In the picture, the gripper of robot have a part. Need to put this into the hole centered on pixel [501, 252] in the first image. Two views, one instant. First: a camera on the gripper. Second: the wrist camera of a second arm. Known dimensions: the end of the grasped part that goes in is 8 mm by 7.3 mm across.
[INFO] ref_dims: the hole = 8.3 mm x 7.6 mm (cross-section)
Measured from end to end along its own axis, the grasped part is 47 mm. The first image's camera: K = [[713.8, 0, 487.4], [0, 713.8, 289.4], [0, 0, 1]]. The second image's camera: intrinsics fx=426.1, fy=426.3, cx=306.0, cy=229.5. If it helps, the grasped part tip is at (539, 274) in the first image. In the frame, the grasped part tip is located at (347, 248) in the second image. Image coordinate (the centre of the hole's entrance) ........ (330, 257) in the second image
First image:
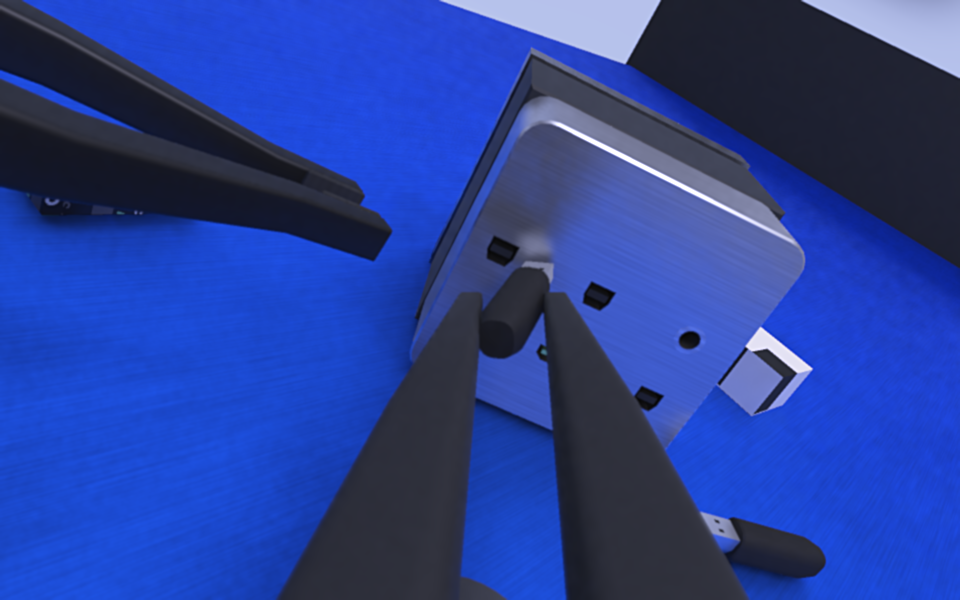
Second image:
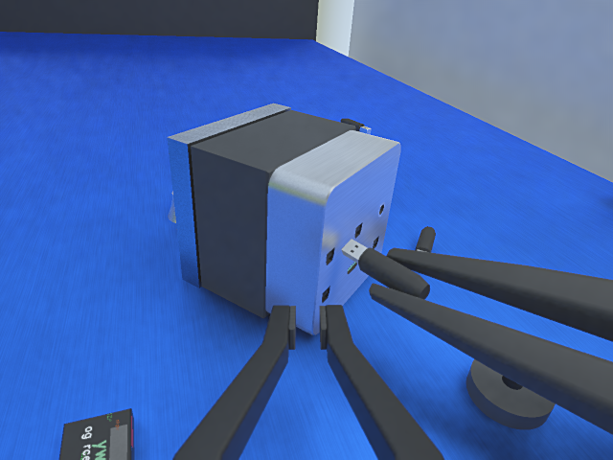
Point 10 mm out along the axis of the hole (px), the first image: (499, 266)
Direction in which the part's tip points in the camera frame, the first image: [0.28, -0.34, 0.90]
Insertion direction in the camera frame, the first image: [0.06, -0.45, 0.89]
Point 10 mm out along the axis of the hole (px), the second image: (347, 264)
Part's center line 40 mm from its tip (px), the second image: (412, 286)
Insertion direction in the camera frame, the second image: [-0.84, -0.33, 0.43]
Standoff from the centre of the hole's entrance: 0.32 cm
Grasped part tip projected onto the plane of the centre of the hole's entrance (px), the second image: (341, 245)
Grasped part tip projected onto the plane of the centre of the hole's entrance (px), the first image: (539, 269)

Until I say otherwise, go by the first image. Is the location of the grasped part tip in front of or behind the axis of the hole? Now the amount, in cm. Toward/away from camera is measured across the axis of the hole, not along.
Behind, 0.49 cm

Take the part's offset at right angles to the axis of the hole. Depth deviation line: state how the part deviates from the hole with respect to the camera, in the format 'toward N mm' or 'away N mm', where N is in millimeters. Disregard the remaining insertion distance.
away 4.9 mm

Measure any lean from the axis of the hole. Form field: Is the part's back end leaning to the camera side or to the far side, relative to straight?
The back end leans 6° to the camera side.

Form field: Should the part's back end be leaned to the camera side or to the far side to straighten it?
The back end should be leaned 6° to the far side.

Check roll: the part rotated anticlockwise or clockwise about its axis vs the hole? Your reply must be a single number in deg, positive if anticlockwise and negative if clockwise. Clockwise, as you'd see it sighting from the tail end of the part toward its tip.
+27

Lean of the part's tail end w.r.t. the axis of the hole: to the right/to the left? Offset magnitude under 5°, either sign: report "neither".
Left

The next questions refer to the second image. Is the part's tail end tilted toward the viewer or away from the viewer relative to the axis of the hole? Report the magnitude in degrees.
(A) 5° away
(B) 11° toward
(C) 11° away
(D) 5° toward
B

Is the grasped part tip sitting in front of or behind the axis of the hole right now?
Behind

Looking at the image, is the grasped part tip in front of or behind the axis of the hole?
Behind
